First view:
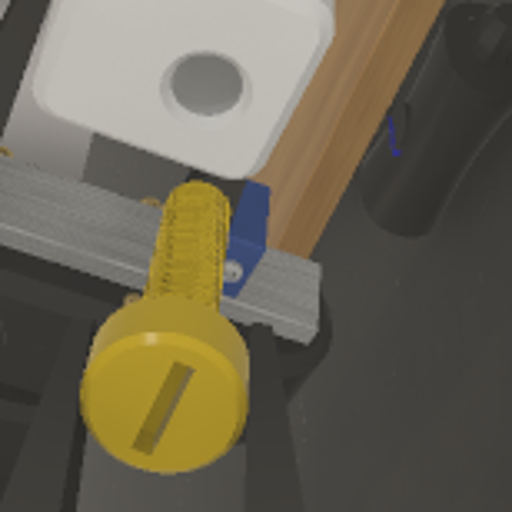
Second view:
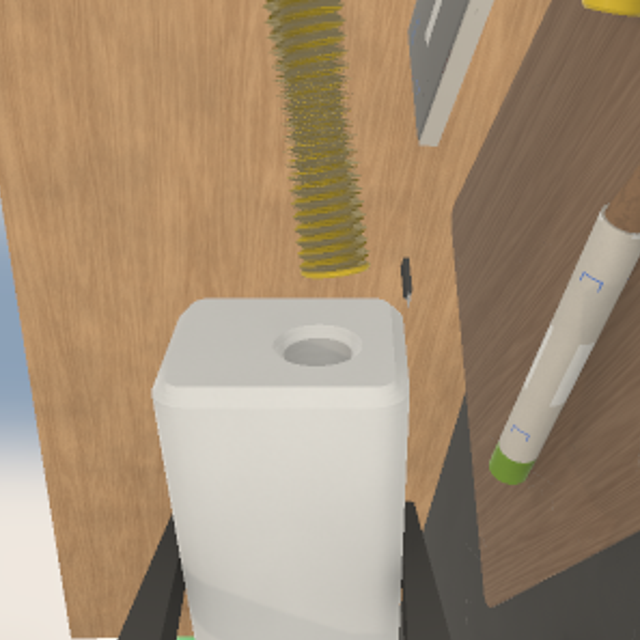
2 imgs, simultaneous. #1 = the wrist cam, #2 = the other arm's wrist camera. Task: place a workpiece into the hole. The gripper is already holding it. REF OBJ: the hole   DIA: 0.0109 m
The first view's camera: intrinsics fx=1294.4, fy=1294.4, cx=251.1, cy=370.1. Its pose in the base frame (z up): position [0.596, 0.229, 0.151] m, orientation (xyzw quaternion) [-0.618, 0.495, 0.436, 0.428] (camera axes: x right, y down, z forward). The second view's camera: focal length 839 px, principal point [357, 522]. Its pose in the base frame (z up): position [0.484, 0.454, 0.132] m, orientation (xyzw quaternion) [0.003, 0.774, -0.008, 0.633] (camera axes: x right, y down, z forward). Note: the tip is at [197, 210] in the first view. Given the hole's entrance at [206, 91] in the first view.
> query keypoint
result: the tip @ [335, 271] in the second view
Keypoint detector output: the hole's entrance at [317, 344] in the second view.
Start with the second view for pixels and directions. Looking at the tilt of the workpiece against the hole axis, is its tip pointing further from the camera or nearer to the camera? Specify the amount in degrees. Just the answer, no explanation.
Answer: nearer, 13 degrees

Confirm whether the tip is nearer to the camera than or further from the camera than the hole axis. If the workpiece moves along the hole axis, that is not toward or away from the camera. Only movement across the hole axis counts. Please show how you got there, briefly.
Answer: The second view: tip at [335, 271], hole at [317, 344]
The first view: tip at [197, 210], hole at [206, 91]
Let g be the gap along the axis, d the offset away from the second view's camera, and s the offset to the right in the second view
s ≈ 2.9 mm
In the second view it looks 9.7 mm out along the axis: 0.89 g + 0.45 d - 0.01 s = 9.7
In the first view it looks 17.3 mm out along the axis: 0.55 g - 0.8 d + 0.22 s = 17.3
Solving: g = 15.9 mm, d = -9.9 mm
Final answer: nearer

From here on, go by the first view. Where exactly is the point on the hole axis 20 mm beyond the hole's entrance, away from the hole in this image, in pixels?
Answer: [199, 171]

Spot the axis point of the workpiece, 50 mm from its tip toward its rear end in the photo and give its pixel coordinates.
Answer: [166, 389]

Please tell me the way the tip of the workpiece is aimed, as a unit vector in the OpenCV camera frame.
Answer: [0.04, -0.52, 0.85]

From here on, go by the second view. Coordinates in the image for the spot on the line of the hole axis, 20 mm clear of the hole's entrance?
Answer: [313, 216]

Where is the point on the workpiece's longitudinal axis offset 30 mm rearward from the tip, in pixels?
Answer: [305, 17]

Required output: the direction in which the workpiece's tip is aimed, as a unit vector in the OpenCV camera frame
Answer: [0.11, 0.89, 0.43]

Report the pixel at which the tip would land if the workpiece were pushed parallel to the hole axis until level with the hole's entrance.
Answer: [337, 375]

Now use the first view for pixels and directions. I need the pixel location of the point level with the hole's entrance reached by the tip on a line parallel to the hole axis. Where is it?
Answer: [202, 147]
